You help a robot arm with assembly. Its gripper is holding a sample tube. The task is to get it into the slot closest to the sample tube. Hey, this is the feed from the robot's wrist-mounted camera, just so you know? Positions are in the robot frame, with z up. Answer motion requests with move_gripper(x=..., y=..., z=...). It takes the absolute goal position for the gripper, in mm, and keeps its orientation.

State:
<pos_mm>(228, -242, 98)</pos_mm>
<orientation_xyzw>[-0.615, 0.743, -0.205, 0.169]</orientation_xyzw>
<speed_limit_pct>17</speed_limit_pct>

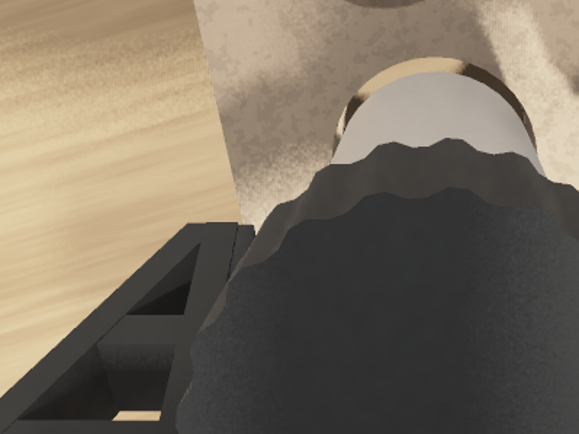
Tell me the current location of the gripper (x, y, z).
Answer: (228, -242, 98)
